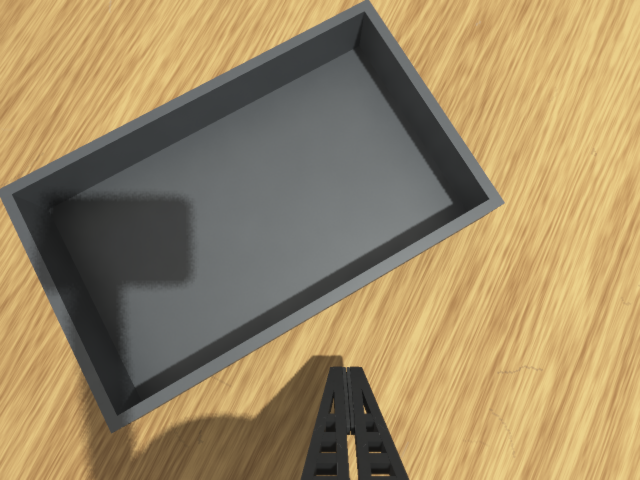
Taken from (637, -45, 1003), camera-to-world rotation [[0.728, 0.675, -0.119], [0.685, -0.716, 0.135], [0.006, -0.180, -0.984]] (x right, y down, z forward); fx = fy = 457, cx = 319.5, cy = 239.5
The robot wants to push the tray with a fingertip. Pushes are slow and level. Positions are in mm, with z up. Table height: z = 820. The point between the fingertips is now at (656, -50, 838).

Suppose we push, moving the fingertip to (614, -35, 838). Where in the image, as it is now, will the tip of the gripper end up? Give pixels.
(289, 258)

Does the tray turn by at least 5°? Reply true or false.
false

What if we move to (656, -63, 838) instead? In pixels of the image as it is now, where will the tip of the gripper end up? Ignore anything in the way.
(319, 400)
